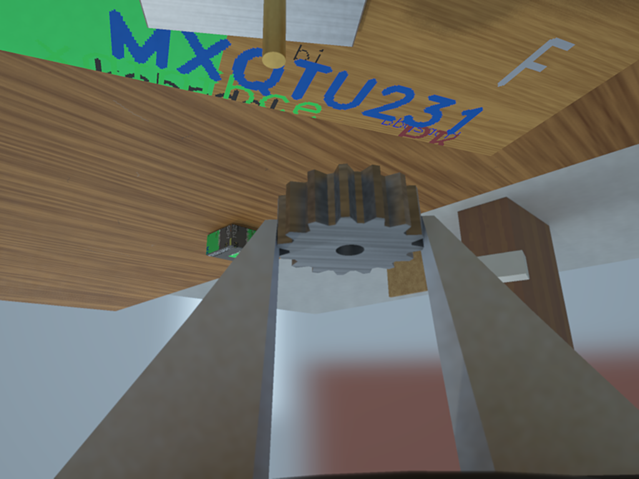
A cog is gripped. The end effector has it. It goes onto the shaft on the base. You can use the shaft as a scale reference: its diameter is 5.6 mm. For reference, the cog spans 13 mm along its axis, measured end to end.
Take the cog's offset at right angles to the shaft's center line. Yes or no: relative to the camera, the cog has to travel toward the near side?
Yes

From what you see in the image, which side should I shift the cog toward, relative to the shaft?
The left

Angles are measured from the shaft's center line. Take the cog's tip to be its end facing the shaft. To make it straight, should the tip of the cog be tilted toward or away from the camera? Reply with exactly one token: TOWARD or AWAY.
TOWARD
